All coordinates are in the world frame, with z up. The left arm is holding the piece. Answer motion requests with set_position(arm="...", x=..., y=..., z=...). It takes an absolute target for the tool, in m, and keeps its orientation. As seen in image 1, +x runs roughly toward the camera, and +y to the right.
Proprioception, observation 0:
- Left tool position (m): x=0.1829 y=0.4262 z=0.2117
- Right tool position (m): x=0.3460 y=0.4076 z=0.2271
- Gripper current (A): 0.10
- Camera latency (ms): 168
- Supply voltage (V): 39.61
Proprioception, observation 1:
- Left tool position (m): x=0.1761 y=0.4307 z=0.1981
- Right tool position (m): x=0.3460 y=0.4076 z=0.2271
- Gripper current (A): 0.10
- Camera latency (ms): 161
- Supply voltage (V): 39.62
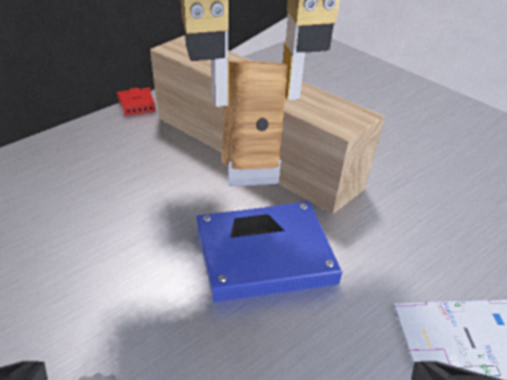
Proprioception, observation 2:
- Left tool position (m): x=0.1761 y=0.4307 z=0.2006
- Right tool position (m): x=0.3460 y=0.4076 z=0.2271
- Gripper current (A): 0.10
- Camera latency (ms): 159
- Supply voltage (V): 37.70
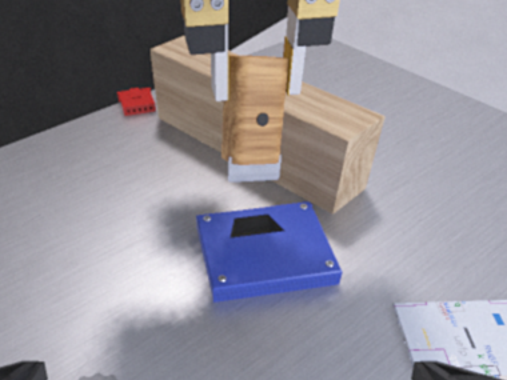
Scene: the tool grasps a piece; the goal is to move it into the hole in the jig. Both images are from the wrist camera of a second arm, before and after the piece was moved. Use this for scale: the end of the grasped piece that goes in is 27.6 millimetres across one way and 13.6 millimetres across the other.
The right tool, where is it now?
x=0.3460 y=0.4076 z=0.2271

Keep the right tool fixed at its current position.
set_position(arm="right", x=0.3460, y=0.4076, z=0.2271)
